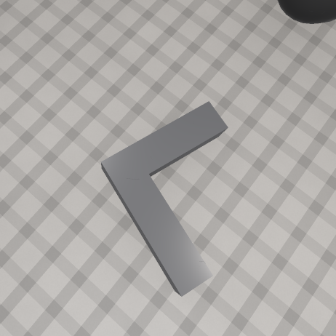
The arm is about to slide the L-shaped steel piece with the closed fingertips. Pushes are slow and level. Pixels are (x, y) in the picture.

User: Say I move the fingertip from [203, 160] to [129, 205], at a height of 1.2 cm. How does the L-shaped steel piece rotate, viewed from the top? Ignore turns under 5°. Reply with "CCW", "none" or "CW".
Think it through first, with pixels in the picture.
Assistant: In the picture, it goes mostly left.
The center of mass is at [162, 185].
The push's line passes through the center of mass.
Pushing left, through the center of mass, slides it with almost no turn.
Answer: none
